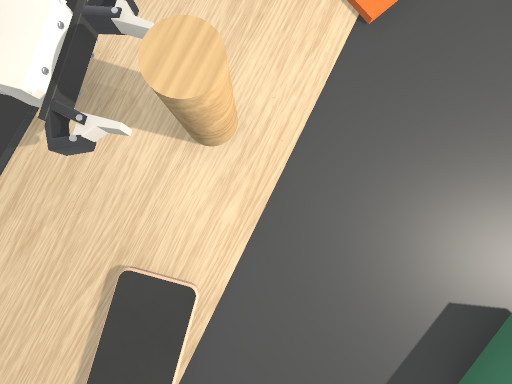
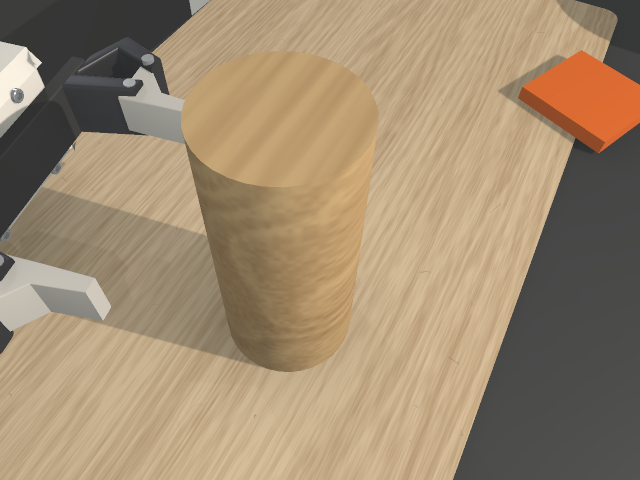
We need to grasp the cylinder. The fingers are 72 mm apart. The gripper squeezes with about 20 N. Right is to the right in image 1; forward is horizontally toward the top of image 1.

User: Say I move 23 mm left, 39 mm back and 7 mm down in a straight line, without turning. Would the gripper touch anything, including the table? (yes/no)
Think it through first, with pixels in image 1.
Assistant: Path of the gripper's tip: (141, 80) to (113, 133)
Height above the table: 53 mm to 47 mm
Nothing is in the way.
Answer: no
